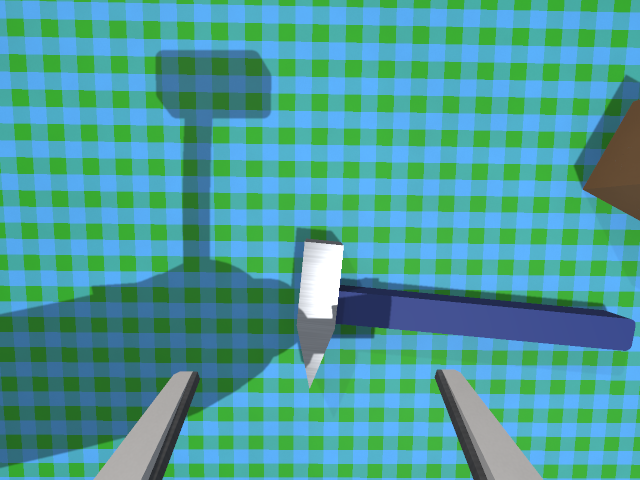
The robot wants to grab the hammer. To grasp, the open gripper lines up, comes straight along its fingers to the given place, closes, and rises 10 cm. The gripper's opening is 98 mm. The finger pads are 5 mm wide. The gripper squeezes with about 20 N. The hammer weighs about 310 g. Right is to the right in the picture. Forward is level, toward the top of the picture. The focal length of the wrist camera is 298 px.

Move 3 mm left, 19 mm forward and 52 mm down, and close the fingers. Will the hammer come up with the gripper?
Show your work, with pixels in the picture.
Open fingertips: (228, 294) and (396, 293)
Their height above the table: 21 mm
Way in: clear.
The fingers overlap it by 3 mm from their tips.
Width at the pads: 22 mm
Once gripped, the pads press on it about 5° from head-on.
Weight: about 310 g
Center of mass: (338, 300)
The pads can hold that.
Answer: Yes

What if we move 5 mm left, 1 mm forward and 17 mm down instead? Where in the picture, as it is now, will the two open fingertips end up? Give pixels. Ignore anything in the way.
(202, 353) and (410, 352)

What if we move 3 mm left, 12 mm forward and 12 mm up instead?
(177, 361) and (441, 359)

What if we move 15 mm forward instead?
(198, 339) and (436, 337)

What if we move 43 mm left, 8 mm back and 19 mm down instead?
(126, 370) and (330, 369)

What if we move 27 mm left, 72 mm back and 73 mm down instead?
(205, 419) and (350, 418)

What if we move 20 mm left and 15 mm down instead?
(169, 357) and (380, 355)

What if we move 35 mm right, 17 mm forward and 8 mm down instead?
(285, 326) and (507, 324)

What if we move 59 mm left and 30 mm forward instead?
(49, 304) and (292, 303)
